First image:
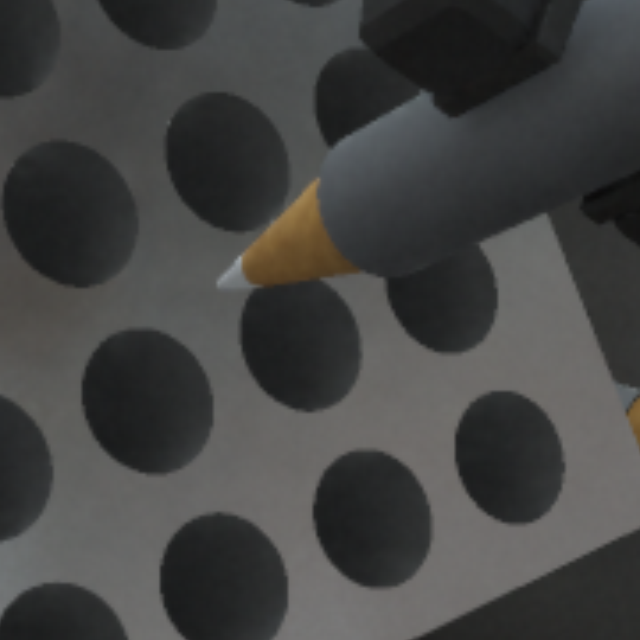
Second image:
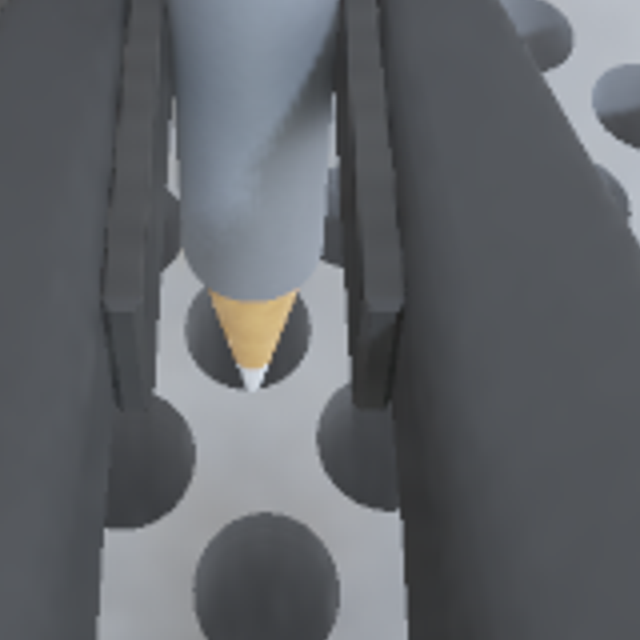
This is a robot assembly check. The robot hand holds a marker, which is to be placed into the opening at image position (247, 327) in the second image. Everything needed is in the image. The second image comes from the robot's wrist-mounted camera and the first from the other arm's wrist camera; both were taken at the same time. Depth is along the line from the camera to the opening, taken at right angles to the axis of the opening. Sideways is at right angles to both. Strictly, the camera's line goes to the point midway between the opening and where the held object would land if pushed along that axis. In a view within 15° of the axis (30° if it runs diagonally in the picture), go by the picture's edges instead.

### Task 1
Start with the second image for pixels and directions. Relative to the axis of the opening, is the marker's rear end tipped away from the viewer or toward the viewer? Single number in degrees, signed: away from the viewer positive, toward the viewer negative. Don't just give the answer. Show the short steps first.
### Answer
If it were straight, the marker would be seen about 25° from end-on
It's seen about 27° from end-on
Its rear end leans 27 - 25 = 2° away from the viewer, so its leading end points toward the viewer
So: +2
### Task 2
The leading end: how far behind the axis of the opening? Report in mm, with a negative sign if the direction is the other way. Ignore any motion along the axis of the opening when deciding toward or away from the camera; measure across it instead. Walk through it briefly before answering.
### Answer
The second image: leading end at [252, 385], opening at [247, 327]
The first image: leading end at [222, 285], opening at [148, 401]
Let g be the gap along the axis, d the offset away from the second image's camera, and s the offset to the right in the second image
s ≈ 0.5 mm
In the second image it looks -5.0 mm out along the axis: 0.46 g + 0.89 d = -5.0
In the first image it looks 10.0 mm out along the axis: 0.52 g - 0.69 d - 0.51 s = 10.0
Solving: g = 7.3 mm, d = -9.4 mm
So: -9.4
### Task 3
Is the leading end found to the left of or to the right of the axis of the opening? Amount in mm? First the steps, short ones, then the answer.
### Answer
Leading end at [252, 385], opening at [247, 327]
Gap along the axis ≈ 7.3 mm
Pushed straight in, it lands at [252, 420]
Its miss has a component of 5.3 px to the right
Scale that way ≈ 10.05 px/mm
Offset = 5.3 / 10.05 = 0.5 mm
So: right, 0.5 mm
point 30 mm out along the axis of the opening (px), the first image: [334, 310]
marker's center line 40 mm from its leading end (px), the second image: [252, 117]
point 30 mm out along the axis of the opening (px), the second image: [248, 157]
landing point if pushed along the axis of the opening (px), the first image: [182, 307]
